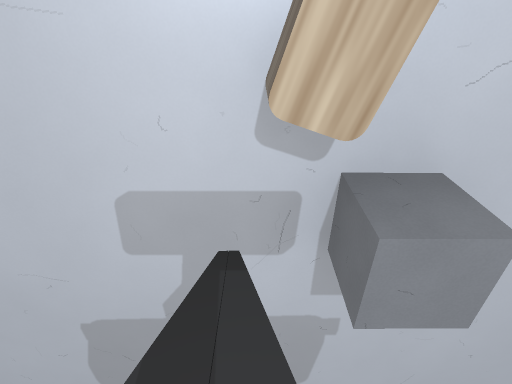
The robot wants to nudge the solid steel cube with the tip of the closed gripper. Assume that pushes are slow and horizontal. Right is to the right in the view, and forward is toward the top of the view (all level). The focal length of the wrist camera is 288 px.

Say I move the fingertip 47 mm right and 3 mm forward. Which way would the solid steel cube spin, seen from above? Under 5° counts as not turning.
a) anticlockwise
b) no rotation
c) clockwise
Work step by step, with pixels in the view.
The push goes from (230, 265) to (365, 257).
In the view, it goes mostly right.
The center of mass is at (400, 245). Projected to the push's height, it's at (406, 254).
The push's line passes through the center of mass.
Pushing right, through the center of mass, slides it with almost no turn.
Answer: b

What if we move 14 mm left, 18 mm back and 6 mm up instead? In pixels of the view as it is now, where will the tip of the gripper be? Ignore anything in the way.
(194, 314)

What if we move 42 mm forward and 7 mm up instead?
(221, 166)

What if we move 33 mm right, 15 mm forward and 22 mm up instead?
(348, 284)
